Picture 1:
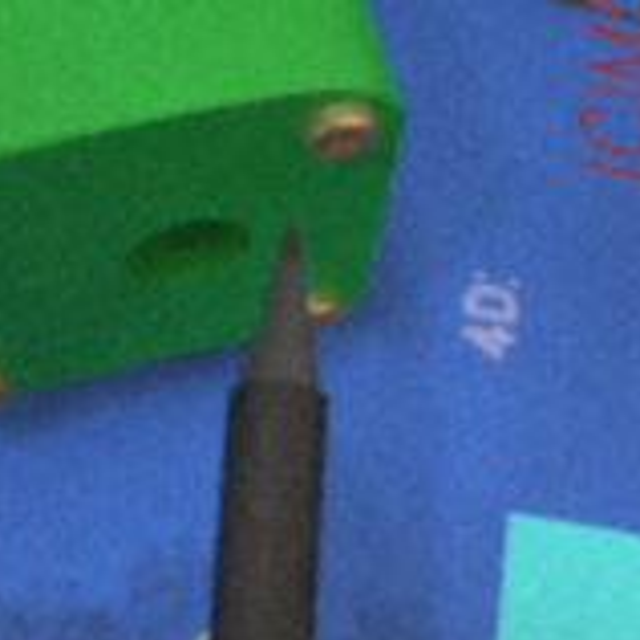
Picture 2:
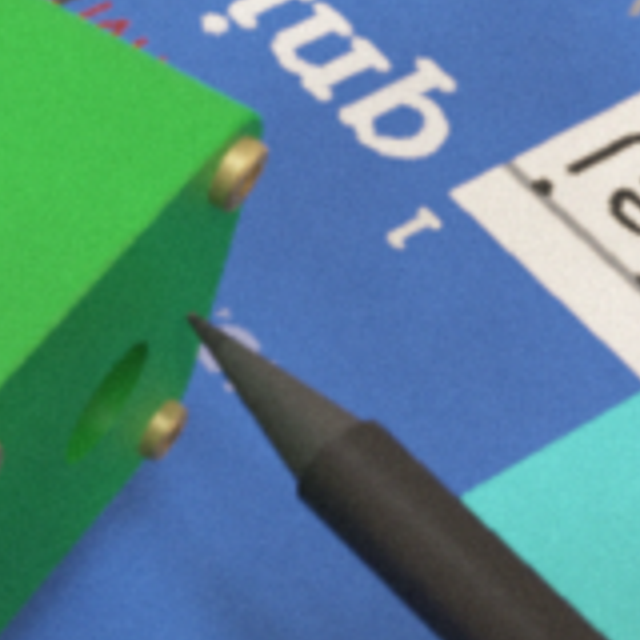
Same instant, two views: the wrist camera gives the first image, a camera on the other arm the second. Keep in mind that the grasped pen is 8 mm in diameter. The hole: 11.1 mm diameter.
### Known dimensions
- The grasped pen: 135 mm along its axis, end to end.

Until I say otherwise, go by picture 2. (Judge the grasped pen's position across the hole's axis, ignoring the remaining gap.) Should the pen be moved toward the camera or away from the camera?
toward the camera
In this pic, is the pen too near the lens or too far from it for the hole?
Too far
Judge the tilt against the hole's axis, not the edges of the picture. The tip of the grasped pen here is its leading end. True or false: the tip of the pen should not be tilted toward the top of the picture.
True
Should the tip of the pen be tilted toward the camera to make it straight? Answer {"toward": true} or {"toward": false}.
{"toward": true}
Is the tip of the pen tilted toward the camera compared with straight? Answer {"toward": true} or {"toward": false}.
{"toward": false}
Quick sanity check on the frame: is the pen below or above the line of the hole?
Above
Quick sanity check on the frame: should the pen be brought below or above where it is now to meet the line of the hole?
Below
